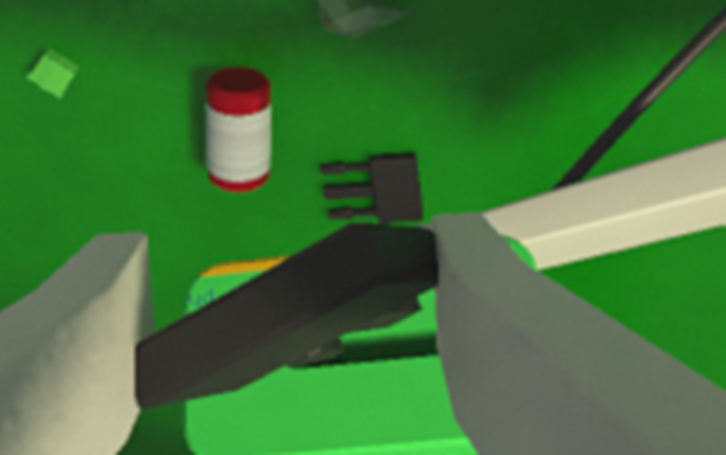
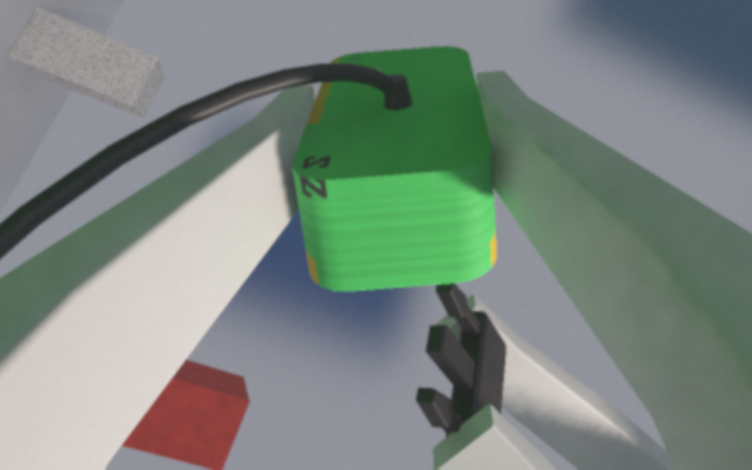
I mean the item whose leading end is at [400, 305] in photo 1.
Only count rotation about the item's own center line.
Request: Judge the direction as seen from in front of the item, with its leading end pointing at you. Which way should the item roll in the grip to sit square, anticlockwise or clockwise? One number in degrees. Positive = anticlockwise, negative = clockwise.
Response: 22
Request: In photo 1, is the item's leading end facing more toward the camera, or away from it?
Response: away
